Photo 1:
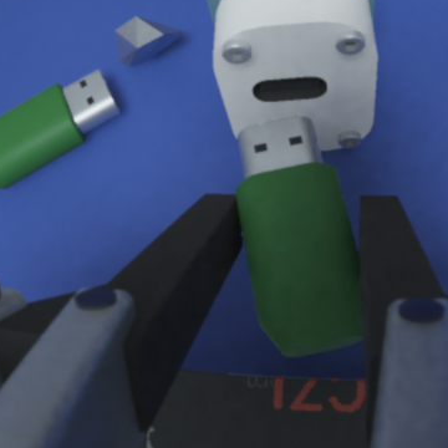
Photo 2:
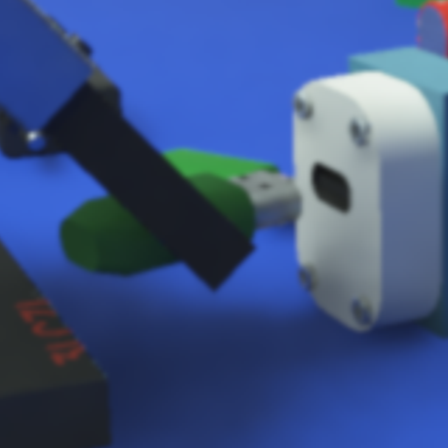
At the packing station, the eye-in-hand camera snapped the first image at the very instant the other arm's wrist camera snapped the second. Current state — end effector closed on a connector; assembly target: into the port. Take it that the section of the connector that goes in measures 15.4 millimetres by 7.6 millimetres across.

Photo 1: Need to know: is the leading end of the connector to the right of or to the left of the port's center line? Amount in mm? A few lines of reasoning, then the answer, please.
Tip at (275, 130), port at (289, 89)
Gap along the axis ≈ 9.3 mm
Pushed straight in, it lands at (274, 93)
Its miss has a component of 15.6 px left
Scale that way ≈ 4.79 px/mm
Offset = 15.6 / 4.79 = 3.3 mm
Final answer: 3.3 mm left
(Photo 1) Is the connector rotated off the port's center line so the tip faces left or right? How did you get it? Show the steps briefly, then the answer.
Tip at (275, 130)
30 mm back along its center line: (305, 271)
If it were straight, that would be at (280, 274)
The difference has a component of 25.0 px right
At about 5.67 px/mm, that's 25.0 / 5.67 = 4.4 mm
Its tail end leans asin(4.4 / 30) = 8° that way, so its tip points left
Final answer: Left
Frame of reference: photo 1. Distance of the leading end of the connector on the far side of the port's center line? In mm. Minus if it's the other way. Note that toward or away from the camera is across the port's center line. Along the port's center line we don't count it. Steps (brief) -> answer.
Photo 1: tip at (275, 130), port at (289, 89)
Photo 2: tip at (279, 195), port at (331, 187)
Let g be the gap along the axis, d the offset away from photo 1's camera, and s the offset to the right in photo 1
s ≈ -3.3 mm
In photo 1 it looks 8.1 mm out along the axis: 0.8 g + 0.6 d + 0.01 s = 8.1
In photo 2 it looks -0.4 mm across the axis (down is positive): 0.91 d + 0.41 s = -0.4
Solving: g = 9.4 mm, d = 1.0 mm
Final answer: 1.0
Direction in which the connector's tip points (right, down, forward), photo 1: [-0.23, -0.85, 0.48]
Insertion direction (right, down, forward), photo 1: [-0.08, -0.87, 0.49]
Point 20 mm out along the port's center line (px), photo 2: (236, 205)
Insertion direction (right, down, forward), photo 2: [0.91, -0.16, 0.37]
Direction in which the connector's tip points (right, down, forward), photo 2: [0.85, -0.19, 0.50]
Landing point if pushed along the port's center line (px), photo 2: (322, 187)
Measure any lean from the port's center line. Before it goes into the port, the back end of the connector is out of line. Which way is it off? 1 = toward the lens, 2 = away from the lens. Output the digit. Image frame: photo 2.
1
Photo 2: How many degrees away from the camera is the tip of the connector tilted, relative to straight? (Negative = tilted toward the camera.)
8°
